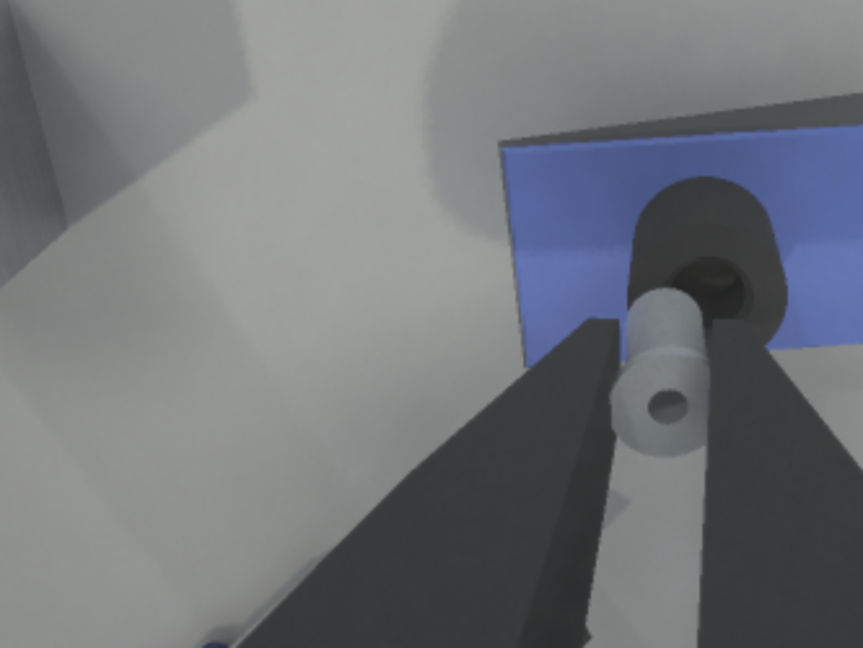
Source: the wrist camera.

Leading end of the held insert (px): [664, 322]
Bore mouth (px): [707, 298]
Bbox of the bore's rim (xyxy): [669, 263, 745, 332]
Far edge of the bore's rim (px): [708, 332]
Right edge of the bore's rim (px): [745, 297]
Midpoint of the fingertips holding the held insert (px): [666, 360]

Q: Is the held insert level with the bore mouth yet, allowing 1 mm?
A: No
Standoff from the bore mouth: 5.9 mm

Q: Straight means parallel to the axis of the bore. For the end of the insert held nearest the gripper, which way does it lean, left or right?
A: right

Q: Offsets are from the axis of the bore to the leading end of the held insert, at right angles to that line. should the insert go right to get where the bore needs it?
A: yes

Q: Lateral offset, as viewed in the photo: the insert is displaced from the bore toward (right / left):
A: Left

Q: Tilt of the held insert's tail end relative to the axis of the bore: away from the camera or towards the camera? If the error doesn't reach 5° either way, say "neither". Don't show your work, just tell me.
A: neither

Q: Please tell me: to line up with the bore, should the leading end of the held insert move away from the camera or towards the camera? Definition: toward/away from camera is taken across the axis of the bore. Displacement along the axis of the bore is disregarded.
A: Towards

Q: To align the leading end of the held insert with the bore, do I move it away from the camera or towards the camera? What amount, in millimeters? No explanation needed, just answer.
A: Towards, 0.8 mm
